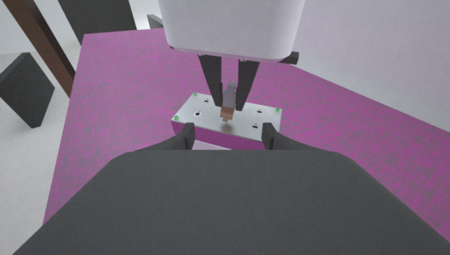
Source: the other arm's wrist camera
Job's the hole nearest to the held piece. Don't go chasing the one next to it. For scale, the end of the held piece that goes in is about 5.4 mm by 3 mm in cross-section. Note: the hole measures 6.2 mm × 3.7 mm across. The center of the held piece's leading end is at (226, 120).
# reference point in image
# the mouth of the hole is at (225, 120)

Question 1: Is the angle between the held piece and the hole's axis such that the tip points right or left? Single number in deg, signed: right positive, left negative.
-7

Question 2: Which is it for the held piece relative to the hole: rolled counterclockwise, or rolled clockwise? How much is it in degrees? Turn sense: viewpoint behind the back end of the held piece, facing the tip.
Can't tell exactly from this view: probably between 52 deg clockwise and 27 deg counterclockwise. I'd look again from closer, or from another side.

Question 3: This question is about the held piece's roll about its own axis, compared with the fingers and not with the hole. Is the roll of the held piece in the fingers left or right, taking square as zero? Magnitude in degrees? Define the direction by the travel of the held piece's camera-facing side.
Can't tell exactly from this view: probably between 41 deg left and 38 deg right. I'd look again from closer, or from another side.

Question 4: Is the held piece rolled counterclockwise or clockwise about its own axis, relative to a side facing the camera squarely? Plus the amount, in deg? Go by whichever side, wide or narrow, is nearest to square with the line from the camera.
Can't tell exactly from this view: probably between 21 deg clockwise and 58 deg counterclockwise. I'd look again from closer, or from another side.

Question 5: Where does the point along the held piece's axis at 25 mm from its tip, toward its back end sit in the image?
(228, 104)

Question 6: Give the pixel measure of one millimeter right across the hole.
0.8

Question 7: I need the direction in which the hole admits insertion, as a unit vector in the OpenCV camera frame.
[0.01, 0.71, 0.71]

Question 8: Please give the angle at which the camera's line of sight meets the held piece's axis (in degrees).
45

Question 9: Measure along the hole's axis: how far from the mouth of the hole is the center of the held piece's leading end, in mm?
2.9 mm

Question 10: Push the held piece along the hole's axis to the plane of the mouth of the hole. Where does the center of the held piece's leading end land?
(226, 122)

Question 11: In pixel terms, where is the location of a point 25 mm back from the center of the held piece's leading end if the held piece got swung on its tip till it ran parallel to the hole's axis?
(226, 103)
